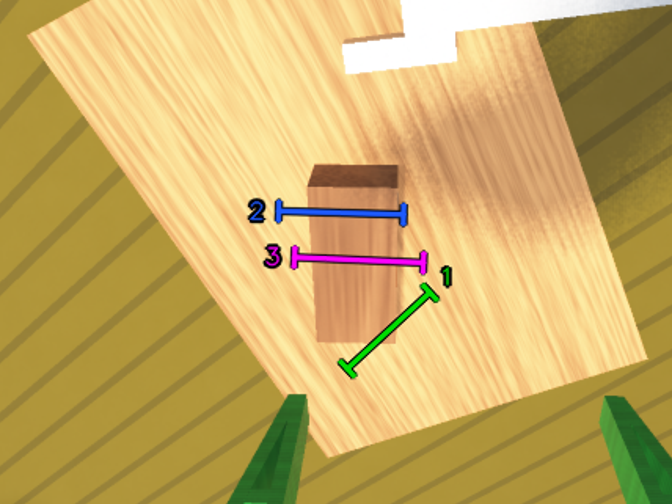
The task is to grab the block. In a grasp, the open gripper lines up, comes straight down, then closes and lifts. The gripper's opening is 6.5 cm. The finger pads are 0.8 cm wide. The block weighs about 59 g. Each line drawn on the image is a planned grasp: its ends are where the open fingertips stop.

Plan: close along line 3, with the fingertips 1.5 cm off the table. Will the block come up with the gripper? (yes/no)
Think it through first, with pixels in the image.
Open fingertips: (294, 257) and (423, 262)
Way in: clear.
The fingers overlap it by 1.1 cm from their tips.
Width at the pads: 4.0 cm
Once gripped, the pads press on it head-on.
Weight: about 59 g
Center of mass: (356, 256), 0.1 cm horizontally from the middle of where it's gripped
The pads can hold that.
Answer: yes
